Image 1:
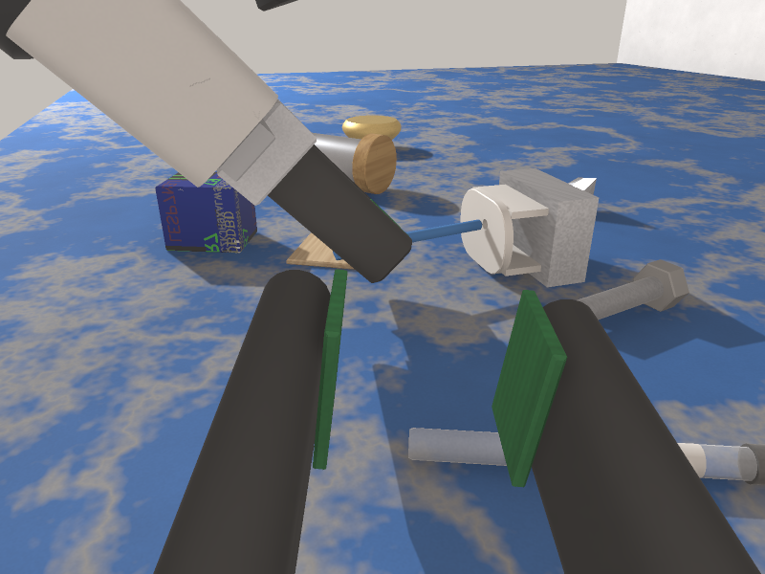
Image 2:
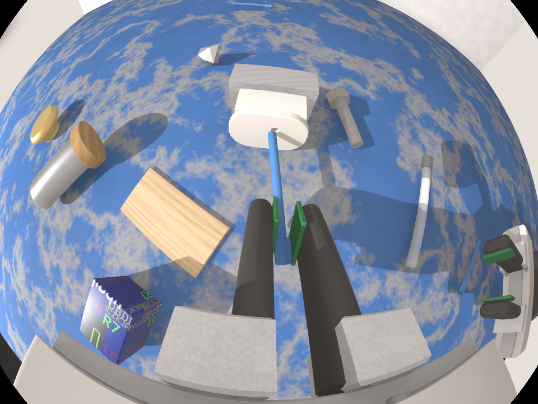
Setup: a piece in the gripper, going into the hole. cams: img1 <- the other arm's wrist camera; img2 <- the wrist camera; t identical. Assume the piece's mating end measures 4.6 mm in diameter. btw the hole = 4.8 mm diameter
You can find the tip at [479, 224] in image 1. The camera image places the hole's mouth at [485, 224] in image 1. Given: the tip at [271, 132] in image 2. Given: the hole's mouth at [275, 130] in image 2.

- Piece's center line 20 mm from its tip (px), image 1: [440, 231]
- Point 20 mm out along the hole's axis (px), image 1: [442, 229]
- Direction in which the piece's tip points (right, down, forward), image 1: [0.90, -0.20, 0.39]
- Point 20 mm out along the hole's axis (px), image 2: [272, 162]
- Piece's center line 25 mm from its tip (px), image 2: [275, 174]
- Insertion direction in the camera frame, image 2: [0.09, -0.96, 0.28]
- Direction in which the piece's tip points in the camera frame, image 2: [-0.07, -0.96, 0.26]
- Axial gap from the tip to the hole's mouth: 1.7 mm
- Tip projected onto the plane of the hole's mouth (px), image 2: [272, 130]
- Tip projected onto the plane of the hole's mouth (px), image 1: [483, 224]
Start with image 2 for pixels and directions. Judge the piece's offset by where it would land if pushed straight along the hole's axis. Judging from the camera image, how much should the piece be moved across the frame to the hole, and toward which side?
1.6 mm toward the right
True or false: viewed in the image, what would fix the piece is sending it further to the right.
True
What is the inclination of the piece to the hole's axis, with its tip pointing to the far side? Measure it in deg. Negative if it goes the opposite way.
-1
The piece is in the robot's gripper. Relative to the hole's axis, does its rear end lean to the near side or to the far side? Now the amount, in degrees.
Far side, 1°
